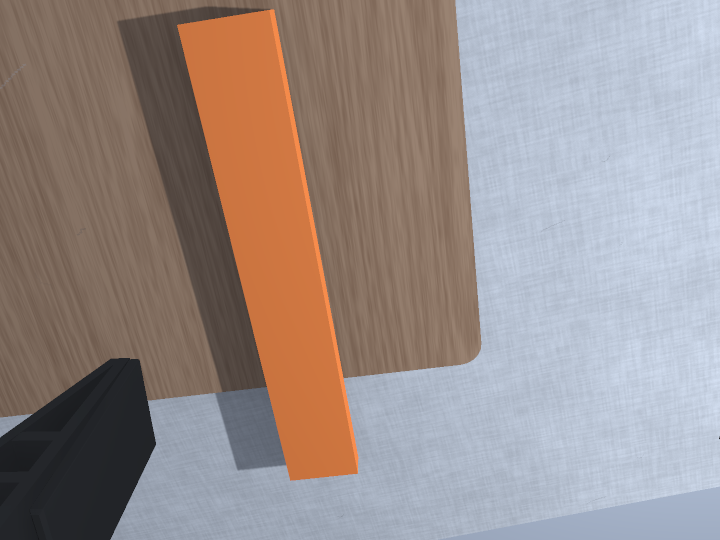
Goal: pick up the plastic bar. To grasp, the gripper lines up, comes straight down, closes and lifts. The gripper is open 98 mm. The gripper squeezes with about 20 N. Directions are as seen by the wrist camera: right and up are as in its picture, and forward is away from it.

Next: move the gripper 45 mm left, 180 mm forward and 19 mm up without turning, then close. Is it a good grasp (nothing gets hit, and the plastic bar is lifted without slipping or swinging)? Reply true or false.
true

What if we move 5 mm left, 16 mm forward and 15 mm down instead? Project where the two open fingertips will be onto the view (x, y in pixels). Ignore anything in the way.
(148, 461) and (651, 457)
